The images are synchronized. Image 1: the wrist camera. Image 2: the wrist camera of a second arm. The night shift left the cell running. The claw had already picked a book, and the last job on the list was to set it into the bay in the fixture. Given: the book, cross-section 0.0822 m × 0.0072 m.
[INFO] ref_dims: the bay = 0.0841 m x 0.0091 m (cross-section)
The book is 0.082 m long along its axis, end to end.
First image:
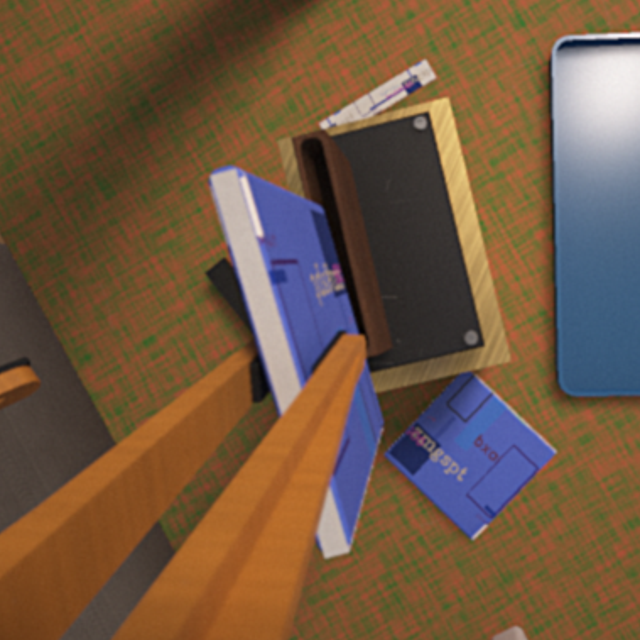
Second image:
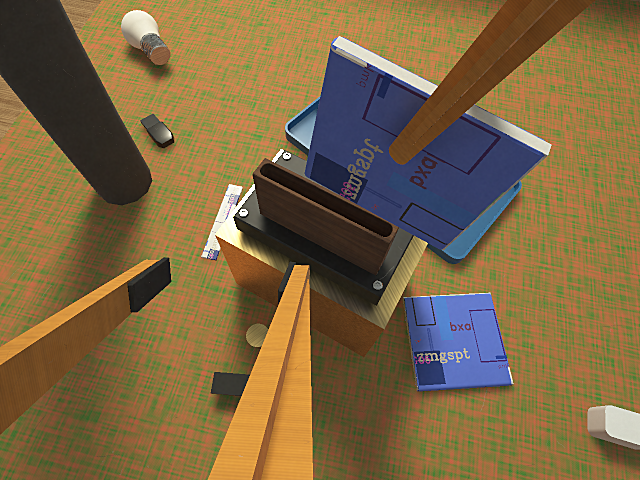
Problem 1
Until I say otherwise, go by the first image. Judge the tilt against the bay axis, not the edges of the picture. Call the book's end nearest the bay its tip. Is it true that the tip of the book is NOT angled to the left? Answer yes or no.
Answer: no

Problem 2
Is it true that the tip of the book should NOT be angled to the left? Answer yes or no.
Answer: yes

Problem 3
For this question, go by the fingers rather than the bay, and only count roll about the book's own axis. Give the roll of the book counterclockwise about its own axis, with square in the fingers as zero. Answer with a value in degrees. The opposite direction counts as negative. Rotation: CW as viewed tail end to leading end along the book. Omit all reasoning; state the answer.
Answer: +17

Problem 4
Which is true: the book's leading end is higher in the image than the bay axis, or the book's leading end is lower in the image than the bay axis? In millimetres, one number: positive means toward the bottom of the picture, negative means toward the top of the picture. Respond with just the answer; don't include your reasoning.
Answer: +28.1

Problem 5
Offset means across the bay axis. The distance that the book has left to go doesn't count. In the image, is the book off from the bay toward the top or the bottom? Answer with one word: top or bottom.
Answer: bottom

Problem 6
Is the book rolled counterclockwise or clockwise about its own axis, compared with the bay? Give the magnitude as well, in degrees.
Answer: 2 deg counterclockwise

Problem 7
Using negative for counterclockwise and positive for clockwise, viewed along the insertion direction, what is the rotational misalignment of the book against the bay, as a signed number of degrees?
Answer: -2°

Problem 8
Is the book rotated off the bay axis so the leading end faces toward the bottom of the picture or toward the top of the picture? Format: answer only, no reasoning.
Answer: Up

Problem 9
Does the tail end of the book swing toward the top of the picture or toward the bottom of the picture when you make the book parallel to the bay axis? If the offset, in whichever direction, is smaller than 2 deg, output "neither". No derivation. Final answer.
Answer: Up
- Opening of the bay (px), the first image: [333, 245]
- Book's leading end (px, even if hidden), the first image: [344, 319]
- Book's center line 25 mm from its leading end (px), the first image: [331, 329]
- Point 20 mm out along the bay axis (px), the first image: [320, 238]
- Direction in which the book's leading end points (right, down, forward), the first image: [-0.01, -0.09, 1.00]
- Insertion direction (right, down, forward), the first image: [0.04, 0.02, 1.00]
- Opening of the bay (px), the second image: [324, 198]
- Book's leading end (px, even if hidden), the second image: [374, 208]
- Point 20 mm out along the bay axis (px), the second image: [325, 178]
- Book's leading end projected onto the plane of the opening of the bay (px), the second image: [370, 221]
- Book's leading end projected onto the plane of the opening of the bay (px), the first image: [352, 319]
